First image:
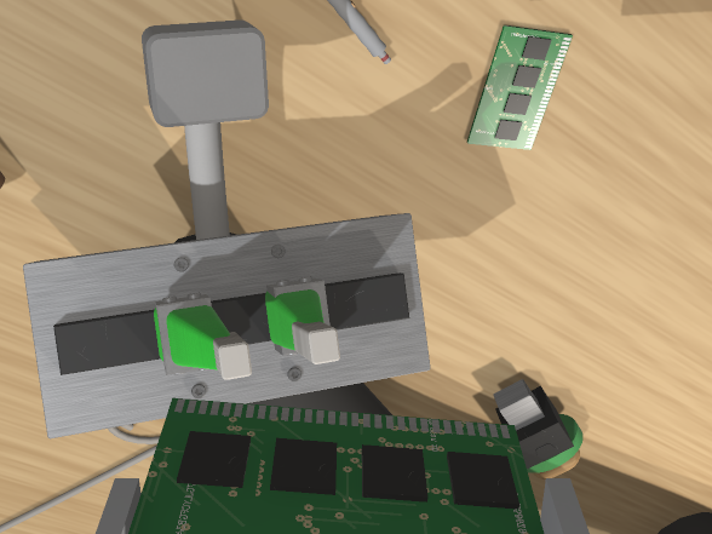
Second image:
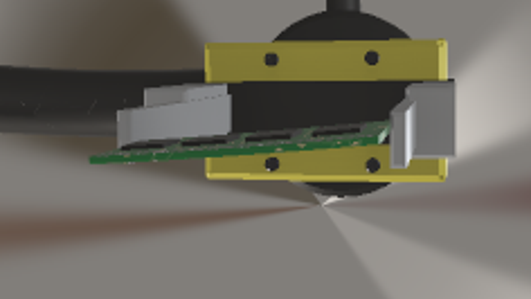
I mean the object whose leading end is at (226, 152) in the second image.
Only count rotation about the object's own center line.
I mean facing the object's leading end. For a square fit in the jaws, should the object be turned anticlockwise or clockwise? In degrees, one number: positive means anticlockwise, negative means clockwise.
-5

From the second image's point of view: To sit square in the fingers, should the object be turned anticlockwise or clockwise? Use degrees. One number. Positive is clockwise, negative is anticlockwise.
5

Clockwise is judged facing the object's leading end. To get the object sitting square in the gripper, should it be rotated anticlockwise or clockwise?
Clockwise

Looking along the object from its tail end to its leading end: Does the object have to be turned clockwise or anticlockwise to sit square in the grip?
Anticlockwise
